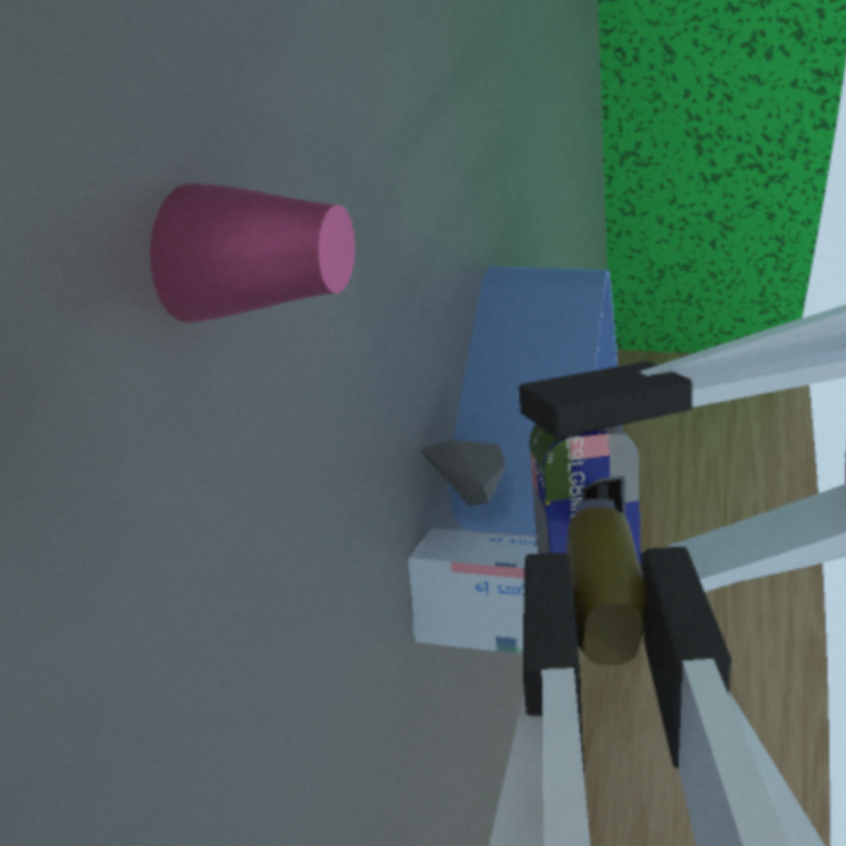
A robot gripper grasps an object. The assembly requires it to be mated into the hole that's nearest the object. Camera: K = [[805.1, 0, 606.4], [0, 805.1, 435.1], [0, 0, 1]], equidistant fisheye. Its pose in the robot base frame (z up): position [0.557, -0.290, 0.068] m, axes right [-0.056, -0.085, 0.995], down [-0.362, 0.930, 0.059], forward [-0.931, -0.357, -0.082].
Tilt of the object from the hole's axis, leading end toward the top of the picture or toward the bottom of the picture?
down
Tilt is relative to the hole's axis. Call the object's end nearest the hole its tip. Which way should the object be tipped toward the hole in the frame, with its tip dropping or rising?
rising
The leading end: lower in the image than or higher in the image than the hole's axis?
lower
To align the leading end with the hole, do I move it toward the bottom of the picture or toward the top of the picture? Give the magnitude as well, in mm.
up, 2.7 mm
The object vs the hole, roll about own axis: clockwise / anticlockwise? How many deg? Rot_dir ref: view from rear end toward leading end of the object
clockwise, 8 deg
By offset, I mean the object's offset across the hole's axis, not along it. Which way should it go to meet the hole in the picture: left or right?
Right
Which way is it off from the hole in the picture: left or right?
Left
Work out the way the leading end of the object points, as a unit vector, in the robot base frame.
[-0.77, -0.61, -0.18]
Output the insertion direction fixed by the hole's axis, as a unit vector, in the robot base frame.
[-0.71, -0.61, -0.36]
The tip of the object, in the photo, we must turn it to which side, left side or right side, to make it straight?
left
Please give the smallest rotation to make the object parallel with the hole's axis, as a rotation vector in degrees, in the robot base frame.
[6, -9, 2]
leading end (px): (592, 517)
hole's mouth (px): (604, 500)
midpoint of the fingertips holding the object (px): (607, 600)
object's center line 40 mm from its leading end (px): (610, 620)
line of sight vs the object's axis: 24 deg
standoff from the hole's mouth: 1.5 mm
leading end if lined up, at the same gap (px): (605, 503)
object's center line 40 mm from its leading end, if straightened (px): (657, 624)
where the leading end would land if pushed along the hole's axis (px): (590, 514)
